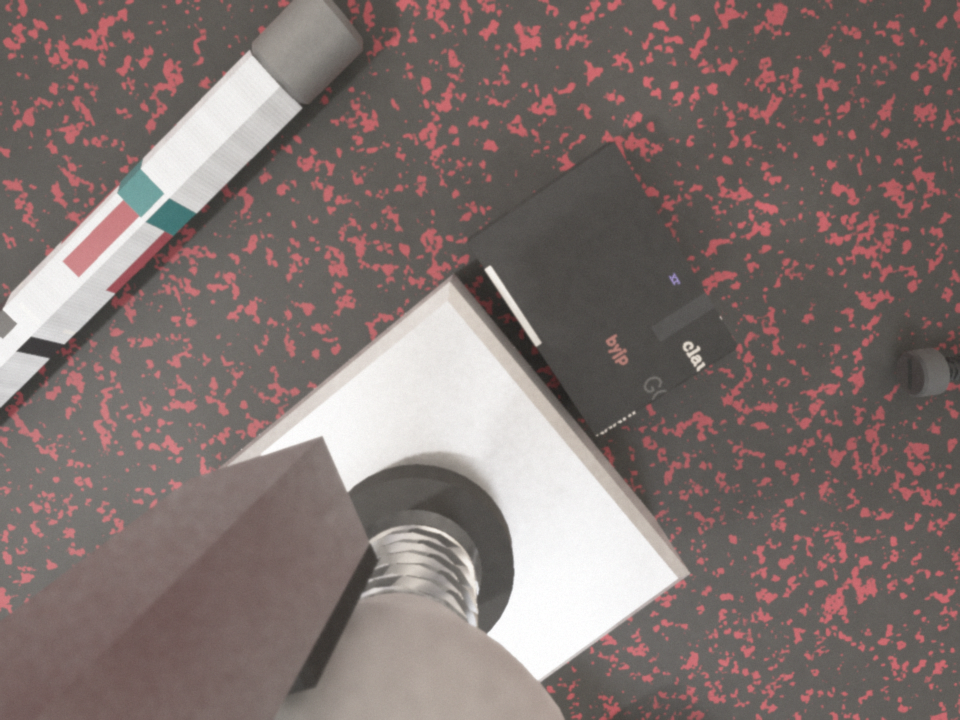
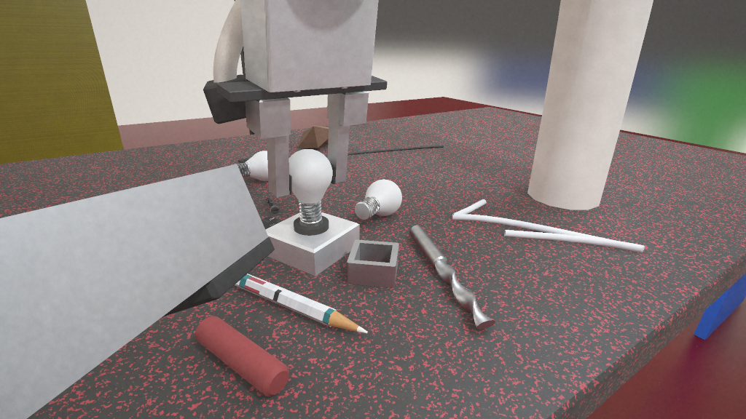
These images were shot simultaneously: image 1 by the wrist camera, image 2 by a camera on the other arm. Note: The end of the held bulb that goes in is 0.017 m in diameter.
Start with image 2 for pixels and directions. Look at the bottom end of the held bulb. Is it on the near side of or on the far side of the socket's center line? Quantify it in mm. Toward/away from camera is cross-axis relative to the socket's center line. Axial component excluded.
0 mm
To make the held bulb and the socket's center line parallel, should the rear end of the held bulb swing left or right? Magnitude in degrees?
Left, 0.1°
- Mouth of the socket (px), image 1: [414, 572]
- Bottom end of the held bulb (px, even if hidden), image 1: [414, 579]
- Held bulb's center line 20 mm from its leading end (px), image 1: [395, 686]
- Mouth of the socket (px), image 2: [311, 221]
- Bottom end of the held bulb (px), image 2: [311, 219]
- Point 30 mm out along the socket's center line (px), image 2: [309, 185]
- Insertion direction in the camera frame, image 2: [-0.02, 0.91, 0.42]
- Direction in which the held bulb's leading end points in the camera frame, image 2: [-0.02, 0.91, 0.42]
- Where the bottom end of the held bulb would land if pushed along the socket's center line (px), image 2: [311, 221]
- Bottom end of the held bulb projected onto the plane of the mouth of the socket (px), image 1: [415, 572]
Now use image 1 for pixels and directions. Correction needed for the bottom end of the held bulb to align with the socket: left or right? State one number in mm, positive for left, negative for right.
0
